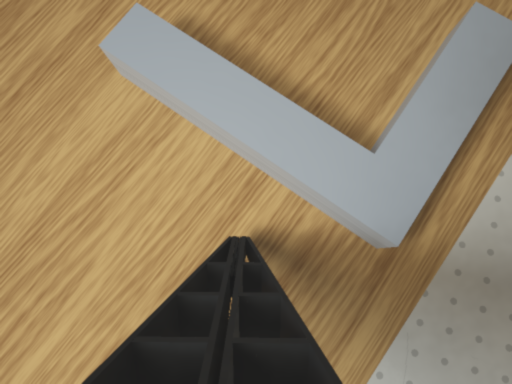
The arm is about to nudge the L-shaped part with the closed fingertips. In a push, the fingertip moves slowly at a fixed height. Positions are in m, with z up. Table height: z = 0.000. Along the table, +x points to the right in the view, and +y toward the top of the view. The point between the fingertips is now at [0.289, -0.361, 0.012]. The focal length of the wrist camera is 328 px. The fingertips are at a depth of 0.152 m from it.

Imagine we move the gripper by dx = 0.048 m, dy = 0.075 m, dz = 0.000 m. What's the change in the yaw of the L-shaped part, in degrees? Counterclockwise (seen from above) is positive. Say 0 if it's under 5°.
0

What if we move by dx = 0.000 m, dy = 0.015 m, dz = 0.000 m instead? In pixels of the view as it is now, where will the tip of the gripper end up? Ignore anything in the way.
[239, 212]

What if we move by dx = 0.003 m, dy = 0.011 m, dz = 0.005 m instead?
[244, 220]

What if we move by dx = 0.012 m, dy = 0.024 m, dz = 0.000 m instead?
[265, 193]

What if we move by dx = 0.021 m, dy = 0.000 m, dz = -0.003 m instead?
[284, 245]
